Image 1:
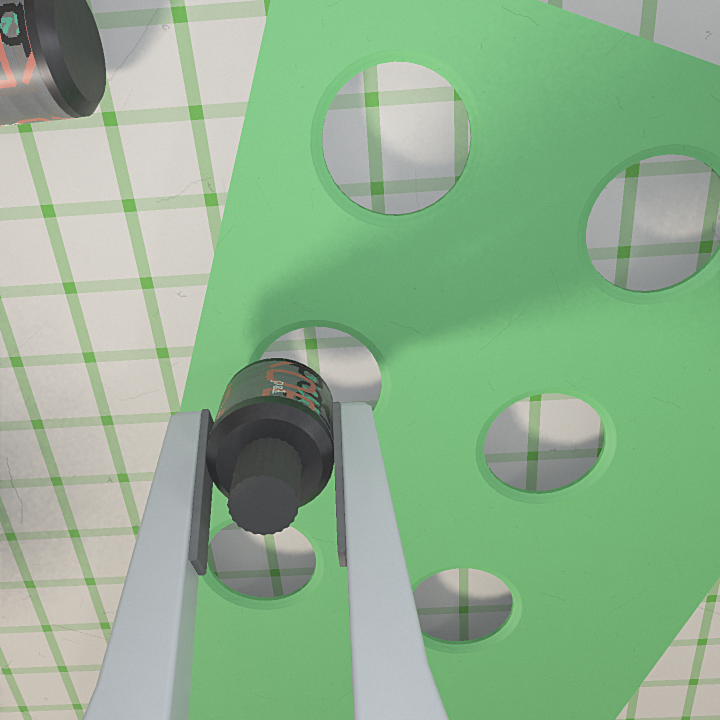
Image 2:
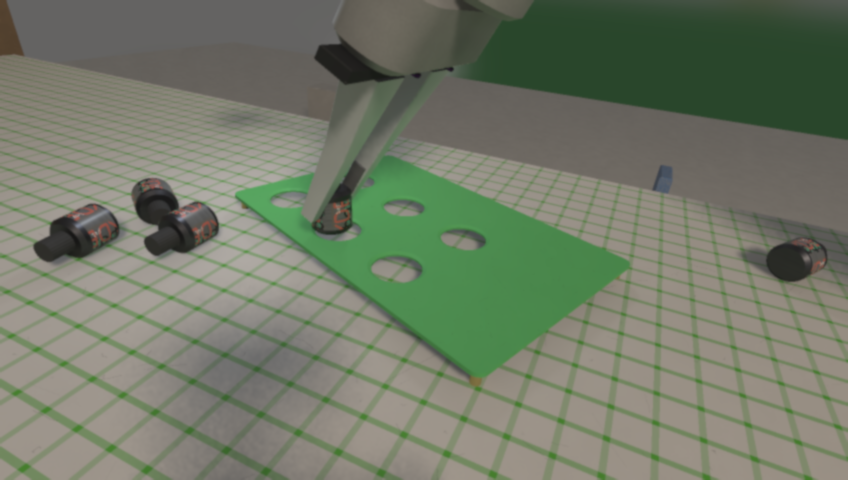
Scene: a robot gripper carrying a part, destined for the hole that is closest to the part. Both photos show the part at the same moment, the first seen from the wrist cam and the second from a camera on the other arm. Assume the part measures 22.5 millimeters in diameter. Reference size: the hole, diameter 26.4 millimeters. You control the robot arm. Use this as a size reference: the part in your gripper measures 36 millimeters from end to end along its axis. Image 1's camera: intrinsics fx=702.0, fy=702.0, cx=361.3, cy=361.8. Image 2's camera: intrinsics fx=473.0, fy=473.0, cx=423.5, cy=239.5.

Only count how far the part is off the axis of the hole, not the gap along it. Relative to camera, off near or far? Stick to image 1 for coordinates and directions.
Far
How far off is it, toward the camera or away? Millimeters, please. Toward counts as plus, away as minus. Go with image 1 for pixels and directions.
-4 mm
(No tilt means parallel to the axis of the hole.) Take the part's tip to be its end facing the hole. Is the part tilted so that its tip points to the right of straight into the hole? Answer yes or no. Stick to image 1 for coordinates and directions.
no
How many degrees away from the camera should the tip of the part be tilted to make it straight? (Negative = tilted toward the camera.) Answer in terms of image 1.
-5°
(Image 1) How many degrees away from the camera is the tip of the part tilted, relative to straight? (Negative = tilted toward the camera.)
5°
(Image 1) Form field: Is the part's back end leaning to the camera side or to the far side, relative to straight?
The back end leans 5° to the camera side.
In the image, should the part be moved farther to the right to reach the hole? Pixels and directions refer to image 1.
Yes
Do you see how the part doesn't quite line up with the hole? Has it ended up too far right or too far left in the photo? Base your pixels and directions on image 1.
It's ended up too far left.
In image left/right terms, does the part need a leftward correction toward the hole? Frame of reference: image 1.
No
